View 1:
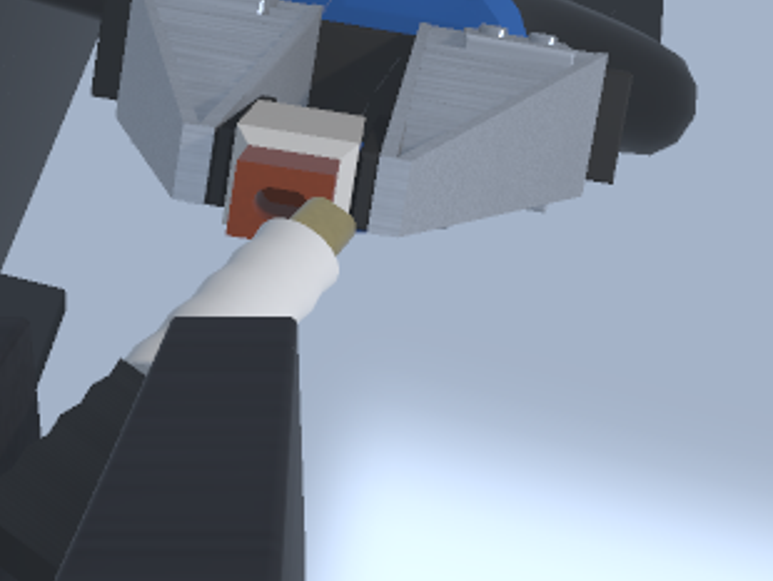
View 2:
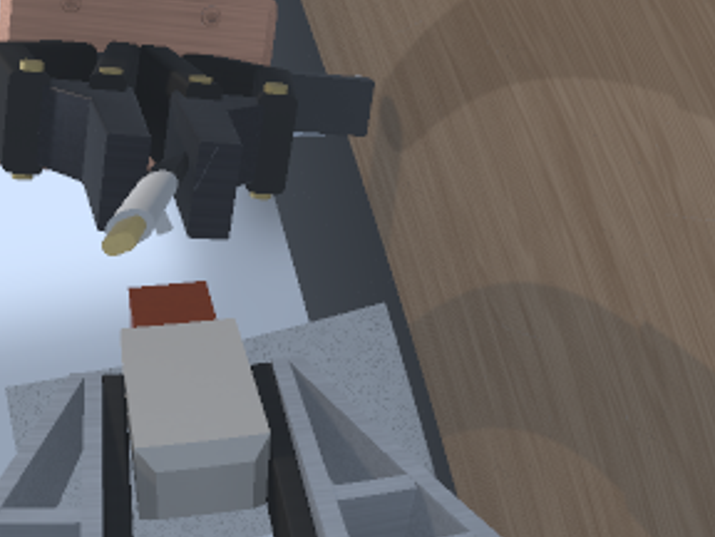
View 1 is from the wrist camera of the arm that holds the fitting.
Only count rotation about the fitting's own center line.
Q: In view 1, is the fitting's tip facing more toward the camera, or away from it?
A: away
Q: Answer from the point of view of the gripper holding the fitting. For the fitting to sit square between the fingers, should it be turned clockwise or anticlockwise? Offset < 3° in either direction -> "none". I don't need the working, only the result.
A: anticlockwise
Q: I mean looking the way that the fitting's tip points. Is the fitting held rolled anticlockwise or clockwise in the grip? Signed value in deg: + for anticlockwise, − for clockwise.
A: -31
